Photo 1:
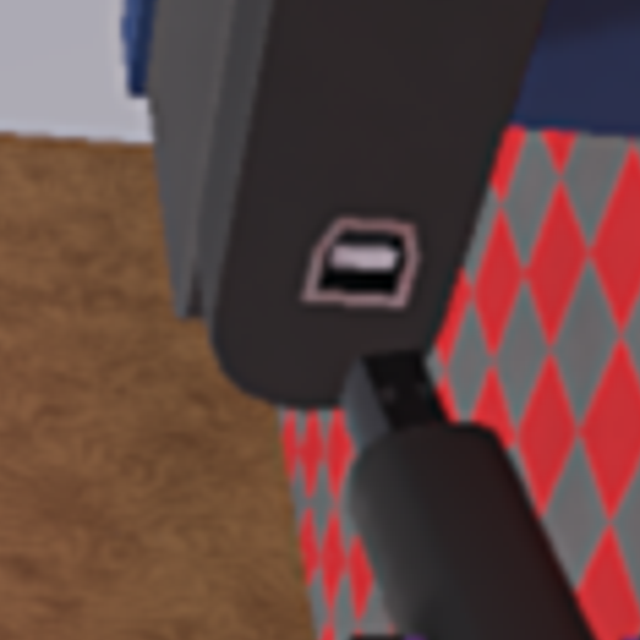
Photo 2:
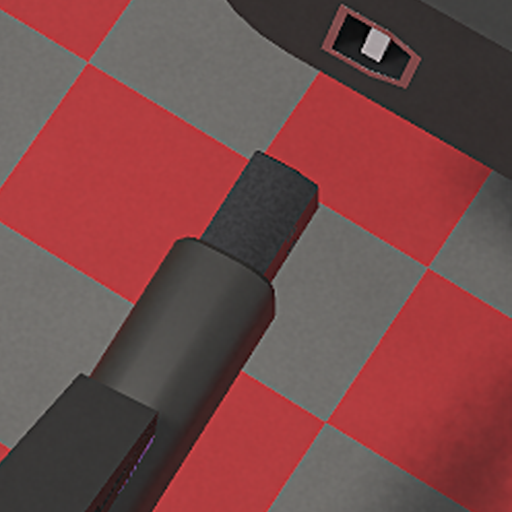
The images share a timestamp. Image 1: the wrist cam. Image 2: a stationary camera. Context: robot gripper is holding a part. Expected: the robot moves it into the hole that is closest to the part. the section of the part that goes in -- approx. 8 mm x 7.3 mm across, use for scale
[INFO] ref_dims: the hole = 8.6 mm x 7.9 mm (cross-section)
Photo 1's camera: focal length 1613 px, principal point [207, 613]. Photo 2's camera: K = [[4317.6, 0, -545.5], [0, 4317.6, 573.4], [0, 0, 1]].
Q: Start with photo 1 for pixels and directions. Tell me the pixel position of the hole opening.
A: [364, 262]
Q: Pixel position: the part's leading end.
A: [385, 380]
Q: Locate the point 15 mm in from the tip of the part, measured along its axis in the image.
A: [433, 495]
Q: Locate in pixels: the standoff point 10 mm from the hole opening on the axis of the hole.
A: [380, 326]
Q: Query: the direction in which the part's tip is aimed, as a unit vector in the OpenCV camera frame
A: [-0.21, -0.75, 0.63]
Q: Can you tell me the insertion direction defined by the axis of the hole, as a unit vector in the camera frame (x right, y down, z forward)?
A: [-0.09, -0.75, 0.66]
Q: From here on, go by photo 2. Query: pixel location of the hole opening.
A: [372, 49]
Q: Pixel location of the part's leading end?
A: [288, 179]
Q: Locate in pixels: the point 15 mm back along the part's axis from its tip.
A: [212, 299]
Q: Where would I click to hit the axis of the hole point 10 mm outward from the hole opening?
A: [325, 123]
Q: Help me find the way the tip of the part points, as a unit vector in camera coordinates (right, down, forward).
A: [0.54, -0.83, 0.15]
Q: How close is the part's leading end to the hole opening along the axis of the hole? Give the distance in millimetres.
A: 18 mm
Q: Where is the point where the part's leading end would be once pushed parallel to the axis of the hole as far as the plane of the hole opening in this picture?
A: [374, 45]
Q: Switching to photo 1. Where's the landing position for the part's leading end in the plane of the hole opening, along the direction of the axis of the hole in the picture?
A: [354, 262]
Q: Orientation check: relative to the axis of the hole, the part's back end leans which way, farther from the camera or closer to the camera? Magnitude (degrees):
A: 3° farther
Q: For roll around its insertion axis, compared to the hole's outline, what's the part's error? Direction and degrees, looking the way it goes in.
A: Counterclockwise 8°
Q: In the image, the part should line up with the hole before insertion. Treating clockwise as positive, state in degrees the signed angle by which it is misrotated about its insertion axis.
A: -8°
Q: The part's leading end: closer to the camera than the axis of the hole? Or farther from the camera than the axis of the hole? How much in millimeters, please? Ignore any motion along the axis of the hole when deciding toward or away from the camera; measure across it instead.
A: 0 mm
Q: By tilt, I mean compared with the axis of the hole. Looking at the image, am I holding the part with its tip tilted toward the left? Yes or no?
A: Yes
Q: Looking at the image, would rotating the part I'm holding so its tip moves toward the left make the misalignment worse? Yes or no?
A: Yes
